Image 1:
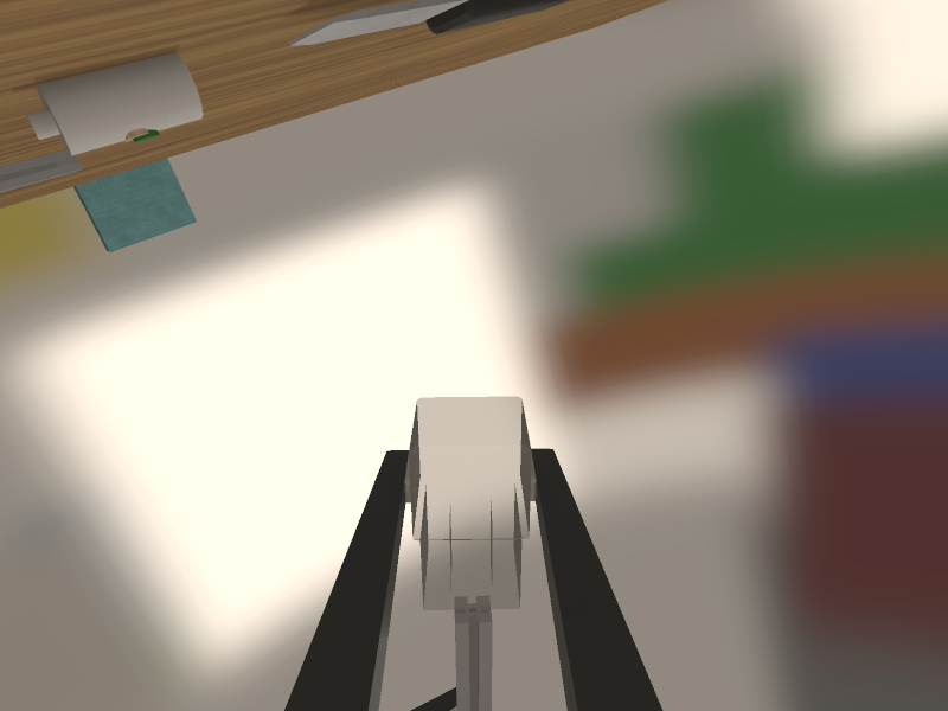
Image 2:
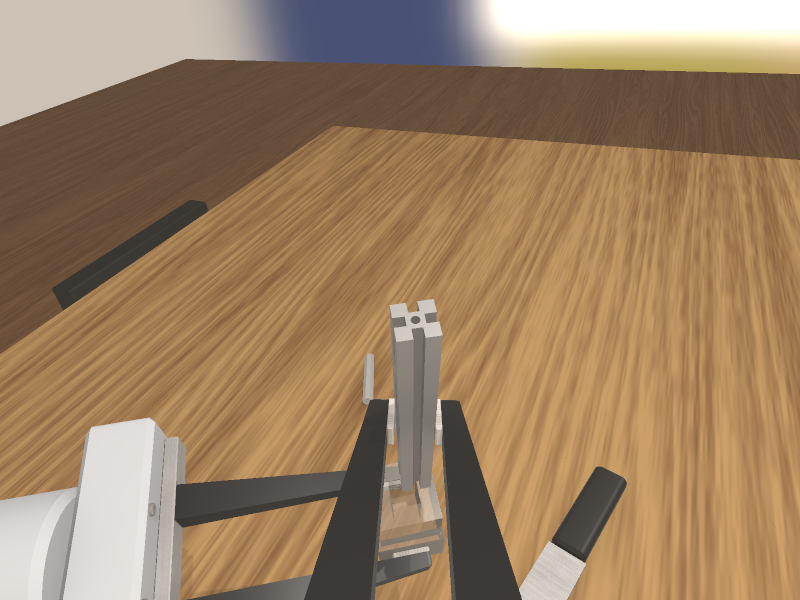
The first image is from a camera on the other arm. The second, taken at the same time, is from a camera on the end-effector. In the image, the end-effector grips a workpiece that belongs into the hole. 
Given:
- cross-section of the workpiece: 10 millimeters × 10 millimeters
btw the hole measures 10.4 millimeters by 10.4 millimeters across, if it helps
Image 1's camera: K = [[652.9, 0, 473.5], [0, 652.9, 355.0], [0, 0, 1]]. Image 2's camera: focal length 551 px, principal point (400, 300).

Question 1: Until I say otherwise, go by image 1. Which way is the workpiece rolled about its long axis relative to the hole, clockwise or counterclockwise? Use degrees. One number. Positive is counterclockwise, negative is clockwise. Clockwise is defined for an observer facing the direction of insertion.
-2.1

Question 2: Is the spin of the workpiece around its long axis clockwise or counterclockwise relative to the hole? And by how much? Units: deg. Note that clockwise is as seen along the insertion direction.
2.1° clockwise

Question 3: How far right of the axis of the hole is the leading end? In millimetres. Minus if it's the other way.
0.3

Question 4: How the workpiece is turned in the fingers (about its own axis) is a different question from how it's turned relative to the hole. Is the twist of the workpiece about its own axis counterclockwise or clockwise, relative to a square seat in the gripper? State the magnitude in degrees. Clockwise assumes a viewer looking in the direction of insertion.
10.4° counterclockwise

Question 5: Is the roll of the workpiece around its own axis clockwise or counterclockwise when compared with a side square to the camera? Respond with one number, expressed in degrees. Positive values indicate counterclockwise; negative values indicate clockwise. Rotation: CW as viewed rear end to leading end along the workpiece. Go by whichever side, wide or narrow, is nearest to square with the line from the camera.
-2.2

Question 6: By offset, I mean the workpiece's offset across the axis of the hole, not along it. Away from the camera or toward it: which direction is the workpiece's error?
Away from the camera.

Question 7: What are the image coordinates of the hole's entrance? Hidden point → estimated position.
(471, 576)

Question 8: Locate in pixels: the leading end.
(472, 609)

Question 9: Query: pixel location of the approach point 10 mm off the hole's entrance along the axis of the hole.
(471, 606)

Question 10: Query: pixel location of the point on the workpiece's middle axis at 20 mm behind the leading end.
(473, 663)

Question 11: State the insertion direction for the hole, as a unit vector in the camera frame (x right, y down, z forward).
[-0.01, -0.93, -0.38]

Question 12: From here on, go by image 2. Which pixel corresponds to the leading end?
(414, 475)

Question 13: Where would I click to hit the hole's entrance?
(404, 492)

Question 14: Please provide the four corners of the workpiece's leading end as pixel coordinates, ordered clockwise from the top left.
(397, 464), (425, 459), (430, 487), (402, 491)

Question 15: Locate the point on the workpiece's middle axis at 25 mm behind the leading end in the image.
(414, 447)

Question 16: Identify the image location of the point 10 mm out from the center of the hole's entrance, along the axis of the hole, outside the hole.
(404, 483)

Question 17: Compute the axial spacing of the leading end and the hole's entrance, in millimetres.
14.6

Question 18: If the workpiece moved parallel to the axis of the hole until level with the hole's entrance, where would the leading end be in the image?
(413, 489)

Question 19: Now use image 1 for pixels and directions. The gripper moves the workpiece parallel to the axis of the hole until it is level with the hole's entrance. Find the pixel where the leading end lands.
(472, 566)
